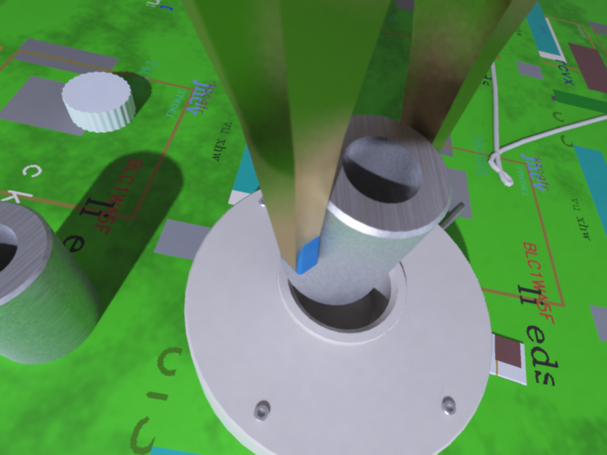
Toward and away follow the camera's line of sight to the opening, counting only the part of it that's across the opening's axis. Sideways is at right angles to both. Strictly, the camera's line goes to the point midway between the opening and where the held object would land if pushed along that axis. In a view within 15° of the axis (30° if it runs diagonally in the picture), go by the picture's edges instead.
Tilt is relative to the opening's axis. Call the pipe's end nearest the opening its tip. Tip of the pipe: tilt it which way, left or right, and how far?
3° to the right

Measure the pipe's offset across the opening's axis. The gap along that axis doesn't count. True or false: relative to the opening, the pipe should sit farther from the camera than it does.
False

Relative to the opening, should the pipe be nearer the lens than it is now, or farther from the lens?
Nearer

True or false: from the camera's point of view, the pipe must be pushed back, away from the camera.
False

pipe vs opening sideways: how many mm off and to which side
8 mm, left

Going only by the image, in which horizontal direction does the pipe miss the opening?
Leftward

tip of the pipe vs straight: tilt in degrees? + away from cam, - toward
+3°

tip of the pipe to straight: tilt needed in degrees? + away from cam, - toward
-3°
